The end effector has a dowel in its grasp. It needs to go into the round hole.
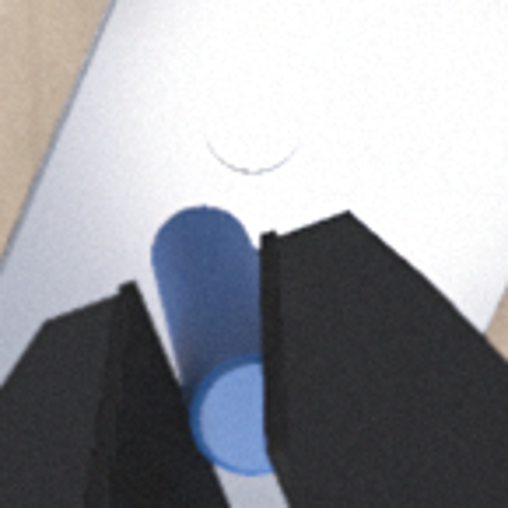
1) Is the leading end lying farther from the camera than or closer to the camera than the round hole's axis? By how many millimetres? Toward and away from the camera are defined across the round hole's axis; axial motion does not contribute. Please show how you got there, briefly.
Leading end at (201, 252), round hole at (253, 127)
Gap along the axis ≈ 29.4 mm
Pushed straight in, it lands at (206, 140)
Its miss has a component of 14.0 px farther from the camera
Scale that way ≈ 10.59 px/mm
Offset = 14.0 / 10.59 = 1.3 mm
Answer: Farther, 1.3 mm
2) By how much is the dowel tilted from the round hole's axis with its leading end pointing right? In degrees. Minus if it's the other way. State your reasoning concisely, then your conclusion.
Leading end at (201, 252)
30 mm back along its center line: (247, 393)
If it were straight, that would be at (195, 412)
The difference has a component of 52.6 px right
At about 15.48 px/mm, that's 52.6 / 15.48 = 3.4 mm
Its back end leans asin(3.4 / 30) = 7° that way, so its leading end points left
Answer: -7
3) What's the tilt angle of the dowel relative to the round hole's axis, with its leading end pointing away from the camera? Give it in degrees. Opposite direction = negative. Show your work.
Leading end at (201, 252)
30 mm back along its center line: (247, 393)
If it were straight, that would be at (195, 412)
The difference has a component of 18.3 px closer to the camera
At about 14.56 px/mm, that's 18.3 / 14.56 = 1.3 mm
Its back end leans asin(1.3 / 30) = 2° that way, so its leading end points farther from the camera
Answer: 2
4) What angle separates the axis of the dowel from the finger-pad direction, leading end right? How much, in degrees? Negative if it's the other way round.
-7
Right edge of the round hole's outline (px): (303, 127)
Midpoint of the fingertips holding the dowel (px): (244, 371)
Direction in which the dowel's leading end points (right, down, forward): [-0.11, -0.14, 0.98]
